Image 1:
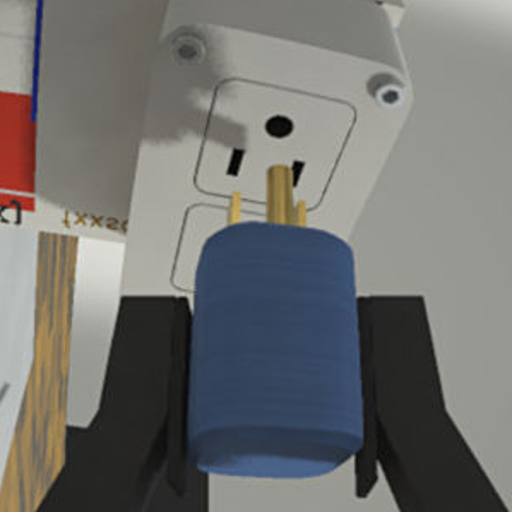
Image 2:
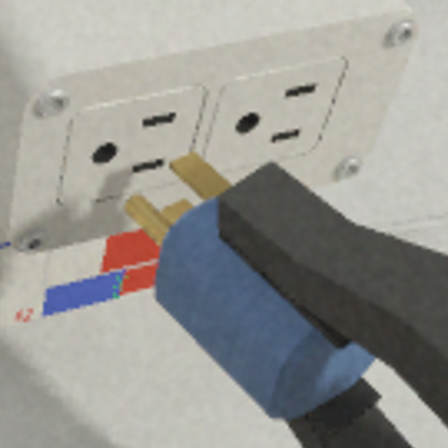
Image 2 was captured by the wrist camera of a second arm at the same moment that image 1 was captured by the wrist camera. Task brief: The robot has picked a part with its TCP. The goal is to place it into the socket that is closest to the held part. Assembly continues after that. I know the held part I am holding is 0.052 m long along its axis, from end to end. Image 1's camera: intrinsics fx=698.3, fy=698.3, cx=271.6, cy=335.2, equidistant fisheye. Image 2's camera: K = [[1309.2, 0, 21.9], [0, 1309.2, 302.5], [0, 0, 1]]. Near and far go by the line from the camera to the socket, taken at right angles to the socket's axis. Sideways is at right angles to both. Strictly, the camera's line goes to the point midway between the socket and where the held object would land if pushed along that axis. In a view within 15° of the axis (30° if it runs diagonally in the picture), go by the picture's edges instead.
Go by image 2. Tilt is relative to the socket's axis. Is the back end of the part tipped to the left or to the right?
right
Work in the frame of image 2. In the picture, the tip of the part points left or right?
left
